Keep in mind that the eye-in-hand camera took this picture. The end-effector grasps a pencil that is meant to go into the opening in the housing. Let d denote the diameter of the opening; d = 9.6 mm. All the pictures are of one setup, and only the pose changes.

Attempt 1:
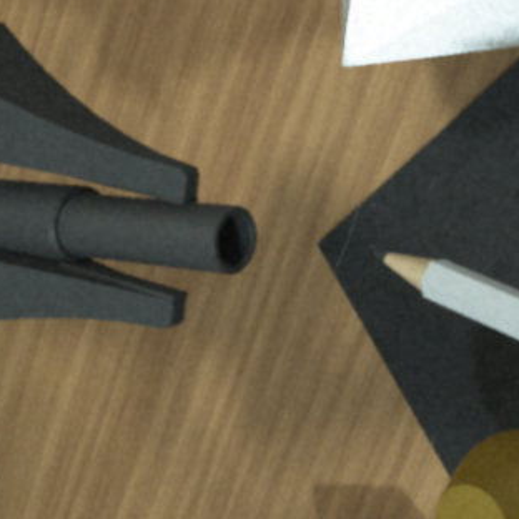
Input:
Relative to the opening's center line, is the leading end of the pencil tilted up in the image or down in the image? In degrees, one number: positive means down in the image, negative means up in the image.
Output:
-14
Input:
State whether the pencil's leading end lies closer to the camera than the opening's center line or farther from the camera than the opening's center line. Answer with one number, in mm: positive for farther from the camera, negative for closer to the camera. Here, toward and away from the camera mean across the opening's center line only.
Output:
4.0
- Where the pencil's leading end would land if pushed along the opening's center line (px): (250, 239)

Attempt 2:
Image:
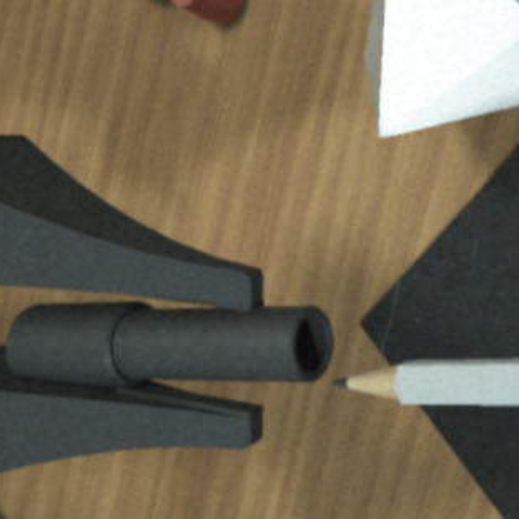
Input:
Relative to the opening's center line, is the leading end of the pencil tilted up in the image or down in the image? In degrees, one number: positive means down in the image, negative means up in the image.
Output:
1
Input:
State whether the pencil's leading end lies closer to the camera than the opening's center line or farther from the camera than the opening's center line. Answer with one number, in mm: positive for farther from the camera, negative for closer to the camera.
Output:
2.0
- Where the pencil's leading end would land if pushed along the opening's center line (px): (318, 382)

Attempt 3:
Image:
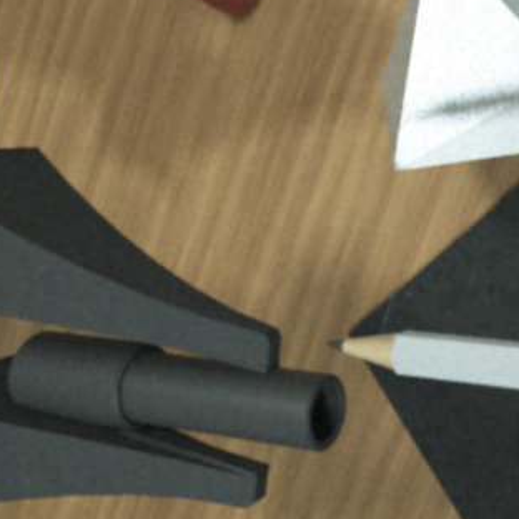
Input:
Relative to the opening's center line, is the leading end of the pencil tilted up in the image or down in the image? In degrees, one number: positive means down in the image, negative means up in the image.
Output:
0
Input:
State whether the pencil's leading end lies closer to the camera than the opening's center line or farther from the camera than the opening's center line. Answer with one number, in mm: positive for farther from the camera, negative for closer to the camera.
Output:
-4.0
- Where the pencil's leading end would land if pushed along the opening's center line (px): (326, 343)

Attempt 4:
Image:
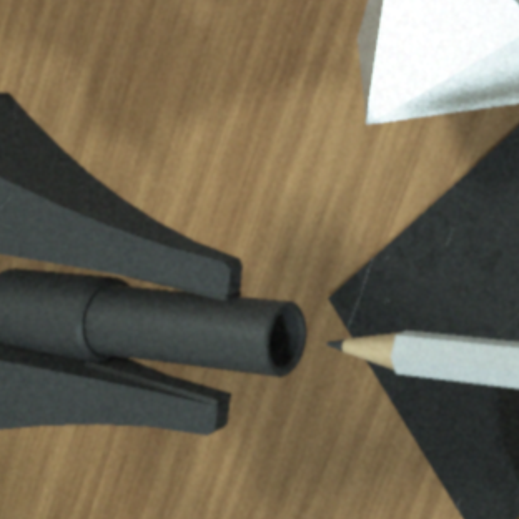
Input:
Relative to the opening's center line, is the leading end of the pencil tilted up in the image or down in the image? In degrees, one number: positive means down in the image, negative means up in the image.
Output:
0
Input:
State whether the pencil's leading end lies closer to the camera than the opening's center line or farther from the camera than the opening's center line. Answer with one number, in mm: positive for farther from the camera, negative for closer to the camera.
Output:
0.0
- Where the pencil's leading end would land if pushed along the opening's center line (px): (287, 339)

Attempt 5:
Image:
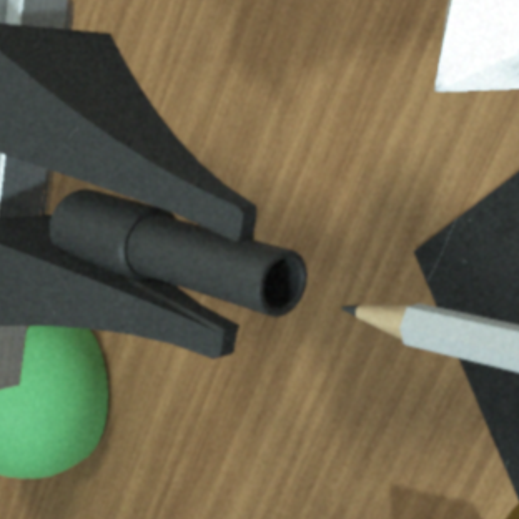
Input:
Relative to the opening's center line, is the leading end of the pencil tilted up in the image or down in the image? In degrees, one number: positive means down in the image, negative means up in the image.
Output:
3
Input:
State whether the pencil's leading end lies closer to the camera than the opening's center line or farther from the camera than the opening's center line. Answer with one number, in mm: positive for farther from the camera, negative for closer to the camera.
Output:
-4.7
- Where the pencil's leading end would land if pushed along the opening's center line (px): (265, 284)

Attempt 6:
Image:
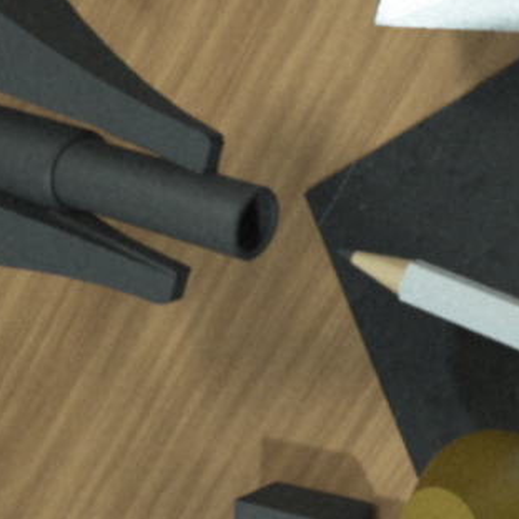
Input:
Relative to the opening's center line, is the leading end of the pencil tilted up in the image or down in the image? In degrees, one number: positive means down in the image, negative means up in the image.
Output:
-5
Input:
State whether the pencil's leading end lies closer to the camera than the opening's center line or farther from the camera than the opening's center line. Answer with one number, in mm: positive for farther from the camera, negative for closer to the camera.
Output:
4.6
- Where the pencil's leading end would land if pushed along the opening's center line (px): (270, 230)

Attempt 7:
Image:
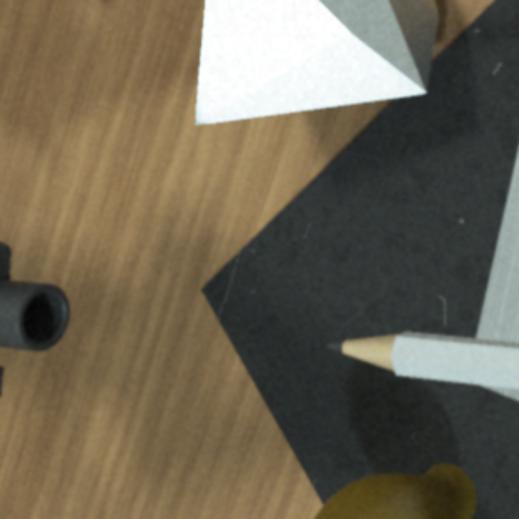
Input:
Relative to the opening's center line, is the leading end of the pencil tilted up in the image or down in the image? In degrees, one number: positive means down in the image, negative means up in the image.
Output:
0
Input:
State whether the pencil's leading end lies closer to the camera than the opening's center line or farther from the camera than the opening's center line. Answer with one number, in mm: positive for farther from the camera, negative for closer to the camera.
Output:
2.4
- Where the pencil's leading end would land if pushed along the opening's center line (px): (55, 314)

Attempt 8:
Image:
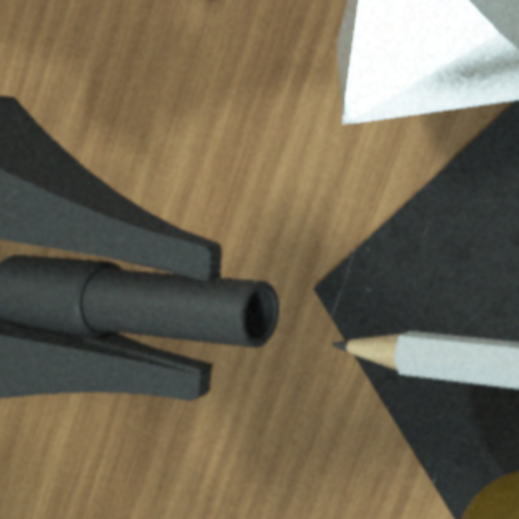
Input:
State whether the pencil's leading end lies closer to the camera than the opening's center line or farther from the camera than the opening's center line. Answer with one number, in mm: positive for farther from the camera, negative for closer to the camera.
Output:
-13.2
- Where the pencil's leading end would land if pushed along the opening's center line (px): (216, 331)
